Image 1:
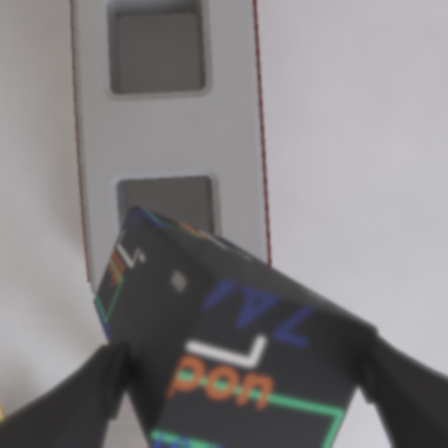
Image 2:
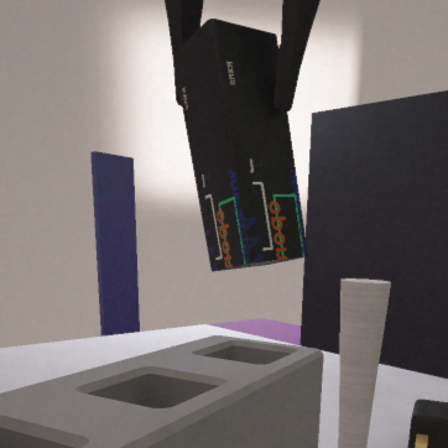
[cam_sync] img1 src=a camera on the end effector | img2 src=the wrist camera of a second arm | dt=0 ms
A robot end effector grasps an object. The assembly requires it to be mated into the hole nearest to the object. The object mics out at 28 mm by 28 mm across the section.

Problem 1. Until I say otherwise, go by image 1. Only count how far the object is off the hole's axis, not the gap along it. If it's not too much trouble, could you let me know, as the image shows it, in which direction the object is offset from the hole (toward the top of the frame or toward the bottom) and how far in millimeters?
Toward the bottom of the frame, 6.0 mm

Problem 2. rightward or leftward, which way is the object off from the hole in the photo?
leftward

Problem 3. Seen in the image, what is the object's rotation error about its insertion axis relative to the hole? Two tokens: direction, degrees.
clockwise 26

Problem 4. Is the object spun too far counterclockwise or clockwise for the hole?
Clockwise

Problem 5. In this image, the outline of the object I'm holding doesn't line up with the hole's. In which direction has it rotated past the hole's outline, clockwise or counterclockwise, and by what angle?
Clockwise, 26°.

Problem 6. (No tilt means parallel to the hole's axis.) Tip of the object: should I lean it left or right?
Right.

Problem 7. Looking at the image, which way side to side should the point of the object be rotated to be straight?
Right

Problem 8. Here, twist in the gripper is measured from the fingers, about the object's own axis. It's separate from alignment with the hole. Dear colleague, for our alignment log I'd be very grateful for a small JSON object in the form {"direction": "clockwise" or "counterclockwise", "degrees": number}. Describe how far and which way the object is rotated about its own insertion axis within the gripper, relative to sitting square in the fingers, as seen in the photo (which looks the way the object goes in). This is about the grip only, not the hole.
{"direction": "clockwise", "degrees": 26}

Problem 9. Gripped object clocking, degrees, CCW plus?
-26°

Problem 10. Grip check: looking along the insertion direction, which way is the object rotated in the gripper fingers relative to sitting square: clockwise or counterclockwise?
Clockwise
